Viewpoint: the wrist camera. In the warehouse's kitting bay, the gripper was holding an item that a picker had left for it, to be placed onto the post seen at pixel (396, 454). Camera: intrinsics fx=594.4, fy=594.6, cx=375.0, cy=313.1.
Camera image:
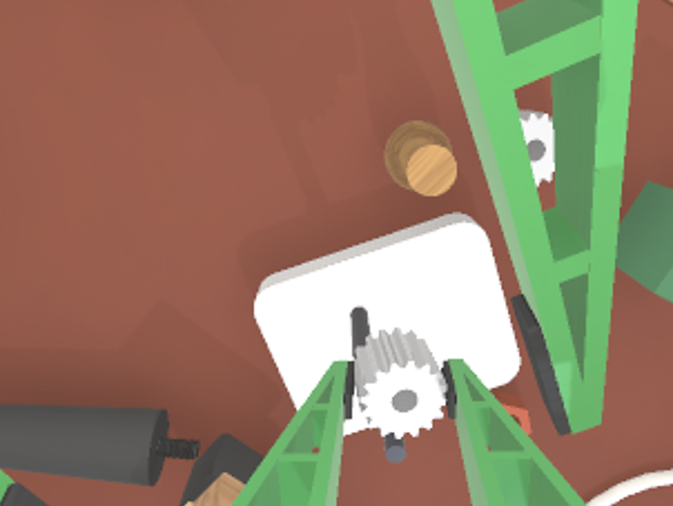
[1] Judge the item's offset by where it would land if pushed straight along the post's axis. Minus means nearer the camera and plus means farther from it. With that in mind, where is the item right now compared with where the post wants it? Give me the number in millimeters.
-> -32.9 mm

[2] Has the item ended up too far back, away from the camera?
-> No

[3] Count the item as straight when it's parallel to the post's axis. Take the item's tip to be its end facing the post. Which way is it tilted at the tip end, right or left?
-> left

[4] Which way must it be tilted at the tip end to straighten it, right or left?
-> right
